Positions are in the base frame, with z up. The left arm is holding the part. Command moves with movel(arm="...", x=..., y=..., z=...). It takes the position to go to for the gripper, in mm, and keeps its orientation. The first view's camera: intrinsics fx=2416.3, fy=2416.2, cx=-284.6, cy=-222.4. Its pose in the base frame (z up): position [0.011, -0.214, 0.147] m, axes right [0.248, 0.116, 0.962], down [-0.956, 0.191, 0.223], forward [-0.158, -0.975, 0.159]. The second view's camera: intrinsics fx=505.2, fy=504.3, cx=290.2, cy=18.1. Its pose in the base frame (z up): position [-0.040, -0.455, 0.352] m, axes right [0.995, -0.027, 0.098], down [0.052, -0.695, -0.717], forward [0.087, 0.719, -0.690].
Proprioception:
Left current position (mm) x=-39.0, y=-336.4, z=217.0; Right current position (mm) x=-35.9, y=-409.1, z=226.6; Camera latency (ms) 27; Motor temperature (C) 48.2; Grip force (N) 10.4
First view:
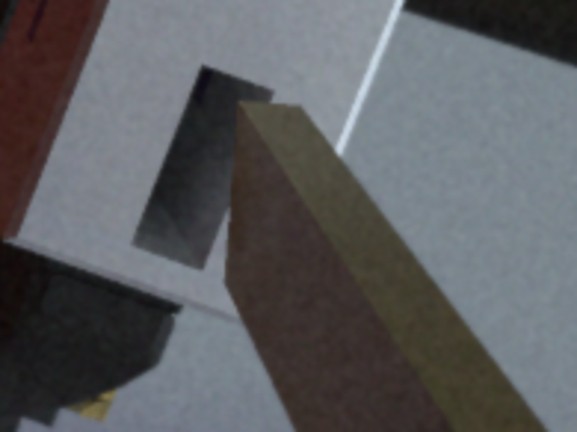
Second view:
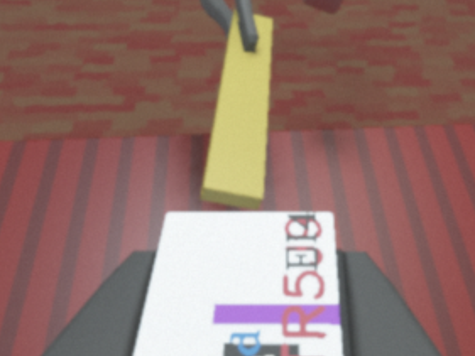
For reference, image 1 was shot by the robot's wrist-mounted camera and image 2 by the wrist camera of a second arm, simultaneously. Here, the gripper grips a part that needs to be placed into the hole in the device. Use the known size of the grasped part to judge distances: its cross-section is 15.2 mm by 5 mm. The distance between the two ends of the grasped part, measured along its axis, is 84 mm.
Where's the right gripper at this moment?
x=-35.9, y=-409.1, z=226.6
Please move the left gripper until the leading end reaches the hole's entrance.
movel(arm="left", x=-40.4, y=-345.0, z=215.1)
